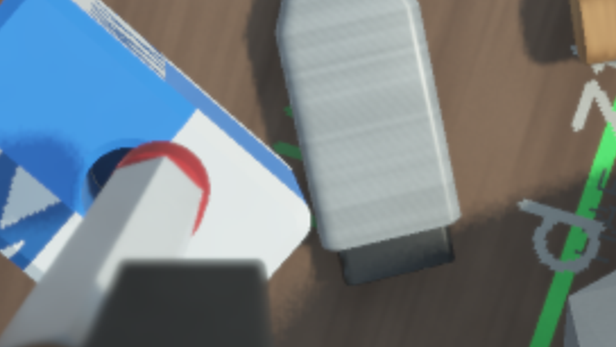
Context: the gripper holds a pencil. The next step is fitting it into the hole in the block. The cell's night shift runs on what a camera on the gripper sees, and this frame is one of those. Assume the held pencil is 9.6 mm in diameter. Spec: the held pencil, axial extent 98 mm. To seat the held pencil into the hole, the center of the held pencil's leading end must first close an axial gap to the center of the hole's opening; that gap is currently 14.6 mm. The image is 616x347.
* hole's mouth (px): (130, 196)
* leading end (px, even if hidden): (162, 186)
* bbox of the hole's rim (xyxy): [81, 148, 179, 244]
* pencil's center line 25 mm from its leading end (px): (137, 236)
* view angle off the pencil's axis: 11°
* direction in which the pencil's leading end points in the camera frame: [0.01, -0.23, 0.97]
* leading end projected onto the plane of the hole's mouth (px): (162, 164)
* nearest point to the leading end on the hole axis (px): (128, 221)
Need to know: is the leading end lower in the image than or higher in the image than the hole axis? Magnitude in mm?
3.4 mm higher
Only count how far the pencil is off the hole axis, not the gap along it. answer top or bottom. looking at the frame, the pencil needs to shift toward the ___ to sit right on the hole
bottom
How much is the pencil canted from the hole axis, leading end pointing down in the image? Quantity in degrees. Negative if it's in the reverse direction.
-1
